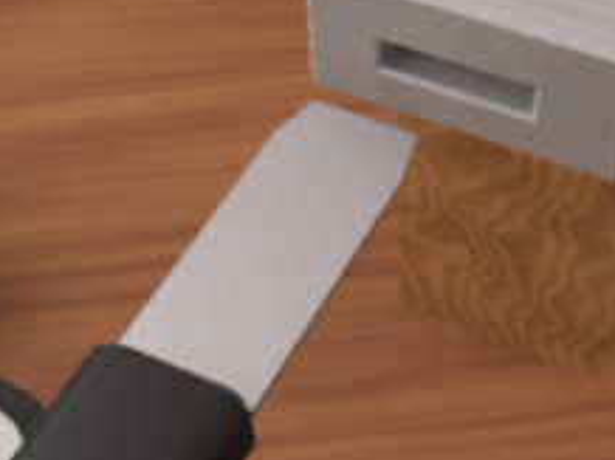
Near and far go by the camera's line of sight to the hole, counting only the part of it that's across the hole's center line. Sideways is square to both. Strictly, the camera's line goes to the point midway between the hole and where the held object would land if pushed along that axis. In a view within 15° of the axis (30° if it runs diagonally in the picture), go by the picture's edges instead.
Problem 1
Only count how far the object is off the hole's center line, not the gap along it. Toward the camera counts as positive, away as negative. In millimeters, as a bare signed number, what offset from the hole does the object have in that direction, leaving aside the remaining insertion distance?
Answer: -10.7

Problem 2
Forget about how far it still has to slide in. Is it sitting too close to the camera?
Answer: No

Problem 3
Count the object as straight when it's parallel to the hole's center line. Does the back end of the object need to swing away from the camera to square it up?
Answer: No

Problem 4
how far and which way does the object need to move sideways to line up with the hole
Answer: 6.8 mm right
